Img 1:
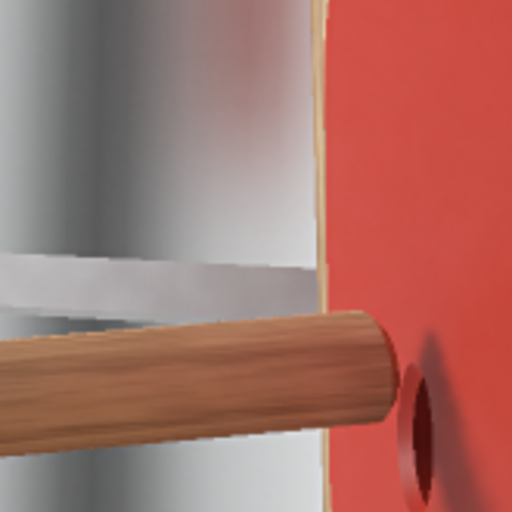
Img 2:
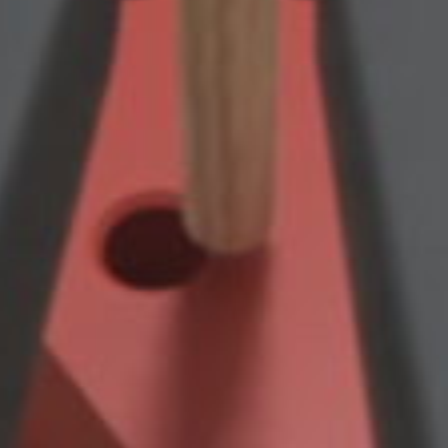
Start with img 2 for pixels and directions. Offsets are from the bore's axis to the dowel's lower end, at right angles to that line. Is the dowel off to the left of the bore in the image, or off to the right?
It's off to the right.
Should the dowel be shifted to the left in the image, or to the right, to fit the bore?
It should be shifted to the left.
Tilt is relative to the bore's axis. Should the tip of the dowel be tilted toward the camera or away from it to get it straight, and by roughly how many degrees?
Toward the camera, 15°
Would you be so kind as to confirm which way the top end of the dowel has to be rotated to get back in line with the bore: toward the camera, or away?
Away
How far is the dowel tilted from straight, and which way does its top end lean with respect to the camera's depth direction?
15 degrees, top end toward the camera
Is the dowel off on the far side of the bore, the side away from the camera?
No
